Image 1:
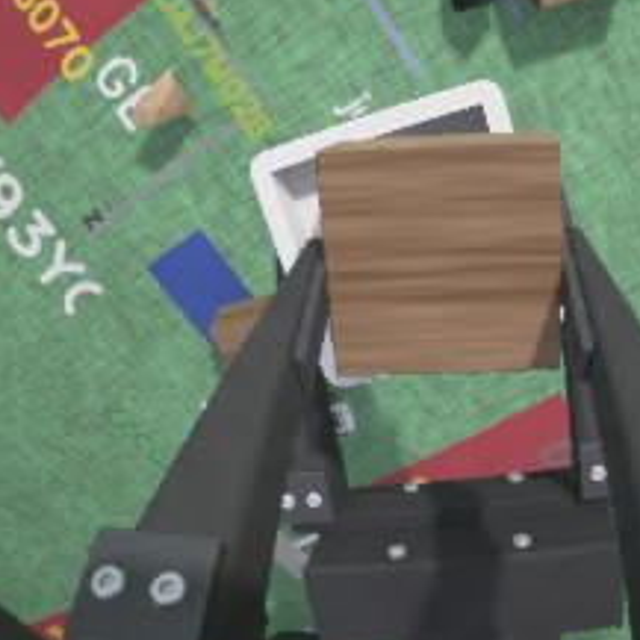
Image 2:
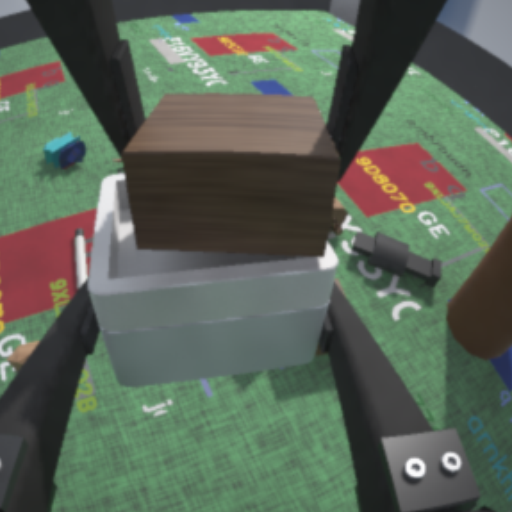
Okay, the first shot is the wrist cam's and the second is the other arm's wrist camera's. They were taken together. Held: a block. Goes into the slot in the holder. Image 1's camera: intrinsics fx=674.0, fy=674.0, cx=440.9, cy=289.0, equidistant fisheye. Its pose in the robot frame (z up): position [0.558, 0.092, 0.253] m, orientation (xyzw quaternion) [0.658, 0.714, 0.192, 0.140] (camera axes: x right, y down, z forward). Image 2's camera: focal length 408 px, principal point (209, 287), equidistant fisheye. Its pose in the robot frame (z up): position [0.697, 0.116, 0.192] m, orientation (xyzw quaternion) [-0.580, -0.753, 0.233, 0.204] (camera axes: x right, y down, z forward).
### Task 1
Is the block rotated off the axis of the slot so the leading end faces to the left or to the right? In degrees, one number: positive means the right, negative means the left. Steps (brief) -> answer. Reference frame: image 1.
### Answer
Leading end at (446, 235)
20 mm back along its center line: (443, 256)
If it were straight, that would be at (444, 255)
The difference has a component of 1.4 px to the left
At about 5.24 px/mm, that's 1.4 / 5.24 = 0.3 mm
Its back end leans asin(0.3 / 20) = 1° that way, so its leading end points to the right
Answer: 1
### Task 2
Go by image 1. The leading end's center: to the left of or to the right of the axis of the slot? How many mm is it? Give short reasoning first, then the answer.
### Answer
Leading end at (446, 235), slot at (407, 242)
Gap along the axis ≈ 1.4 mm
Pushed straight in, it lands at (447, 233)
Its miss has a component of 39.5 px to the right
Scale that way ≈ 4.5 px/mm
Offset = 39.5 / 4.5 = 8.8 mm
Answer: right, 8.8 mm
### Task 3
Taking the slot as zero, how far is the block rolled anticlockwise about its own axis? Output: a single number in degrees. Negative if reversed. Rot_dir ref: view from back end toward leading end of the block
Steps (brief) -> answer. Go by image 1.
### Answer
Across its leading end, its midline runs from (350, 239) to (544, 231)
Matched to the slot, that would run from (355, 262) to (541, 207)
So it's rolled about 15° clockwise
Answer: -15
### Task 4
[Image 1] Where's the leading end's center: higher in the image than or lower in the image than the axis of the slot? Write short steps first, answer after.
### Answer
Leading end at (446, 235), slot at (407, 242)
Gap along the axis ≈ 1.4 mm
Pushed straight in, it lands at (447, 233)
Its miss has a component of 9.1 px toward the top of the picture
Scale that way ≈ 4.41 px/mm
Offset = 9.1 / 4.41 = 2.1 mm
Answer: higher
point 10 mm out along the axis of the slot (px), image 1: (403, 252)
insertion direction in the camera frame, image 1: [0.03, -0.28, 0.96]
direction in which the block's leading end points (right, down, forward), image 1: [0.04, -0.29, 0.96]
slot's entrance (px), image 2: (201, 211)
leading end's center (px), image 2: (234, 204)
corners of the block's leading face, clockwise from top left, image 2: (171, 169), (305, 173), (322, 257), (139, 249)
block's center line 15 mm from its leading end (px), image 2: (234, 155)
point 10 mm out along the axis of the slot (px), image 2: (200, 178)
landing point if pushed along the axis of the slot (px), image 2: (234, 209)
